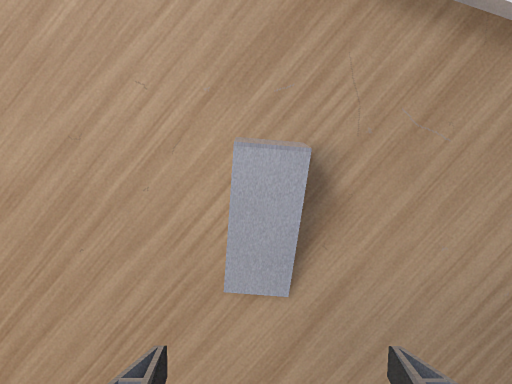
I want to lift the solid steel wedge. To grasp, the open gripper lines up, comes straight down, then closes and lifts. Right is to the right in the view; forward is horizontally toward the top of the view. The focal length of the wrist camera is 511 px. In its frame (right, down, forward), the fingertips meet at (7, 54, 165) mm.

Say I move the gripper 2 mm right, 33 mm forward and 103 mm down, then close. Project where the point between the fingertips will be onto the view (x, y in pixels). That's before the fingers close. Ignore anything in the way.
(271, 202)

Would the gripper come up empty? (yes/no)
no
